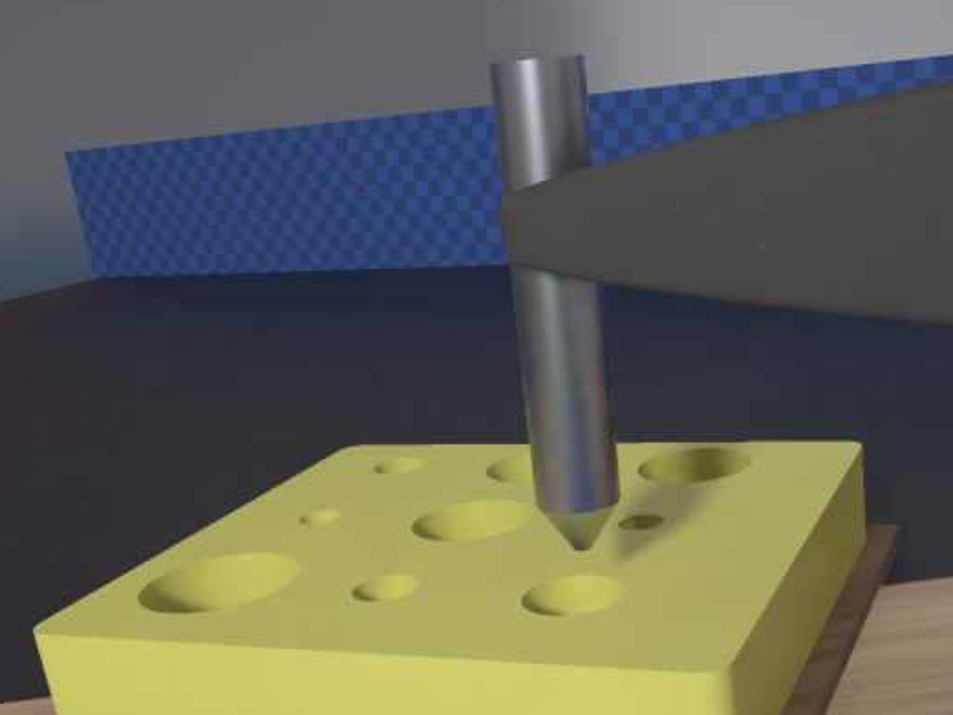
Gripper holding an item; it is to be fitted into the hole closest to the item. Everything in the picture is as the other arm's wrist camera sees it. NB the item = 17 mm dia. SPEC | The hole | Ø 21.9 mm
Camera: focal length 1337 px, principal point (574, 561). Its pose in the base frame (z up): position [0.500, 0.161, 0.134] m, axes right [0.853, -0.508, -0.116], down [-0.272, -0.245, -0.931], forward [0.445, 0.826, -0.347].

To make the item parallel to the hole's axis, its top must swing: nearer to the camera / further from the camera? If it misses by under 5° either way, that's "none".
none
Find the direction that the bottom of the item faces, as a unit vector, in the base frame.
[-0.02, 0.01, -1.00]
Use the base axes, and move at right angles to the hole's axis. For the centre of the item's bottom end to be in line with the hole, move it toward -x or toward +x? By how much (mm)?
0 mm
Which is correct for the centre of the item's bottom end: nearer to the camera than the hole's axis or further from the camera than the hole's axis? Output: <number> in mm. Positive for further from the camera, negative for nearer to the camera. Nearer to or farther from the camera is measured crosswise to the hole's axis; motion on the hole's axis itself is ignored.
-6
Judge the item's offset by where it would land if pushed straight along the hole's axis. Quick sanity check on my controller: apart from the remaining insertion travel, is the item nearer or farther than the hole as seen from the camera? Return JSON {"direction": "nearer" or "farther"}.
{"direction": "nearer"}
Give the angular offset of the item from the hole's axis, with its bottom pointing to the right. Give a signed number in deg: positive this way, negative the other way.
-1
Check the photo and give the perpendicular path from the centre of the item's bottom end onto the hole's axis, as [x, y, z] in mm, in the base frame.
[0.0, 6.7, 0.0]
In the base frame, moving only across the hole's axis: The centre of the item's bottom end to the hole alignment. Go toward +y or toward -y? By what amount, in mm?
+y, 7 mm
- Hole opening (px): (573, 594)
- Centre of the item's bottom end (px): (582, 548)
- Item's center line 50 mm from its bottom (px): (559, 298)
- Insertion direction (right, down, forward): [0.12, 0.93, 0.35]
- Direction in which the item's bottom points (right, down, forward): [0.09, 0.93, 0.35]
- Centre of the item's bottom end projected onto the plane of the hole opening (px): (589, 603)
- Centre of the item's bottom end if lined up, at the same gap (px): (566, 540)
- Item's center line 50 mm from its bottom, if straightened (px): (552, 299)
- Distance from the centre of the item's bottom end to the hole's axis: 7 mm
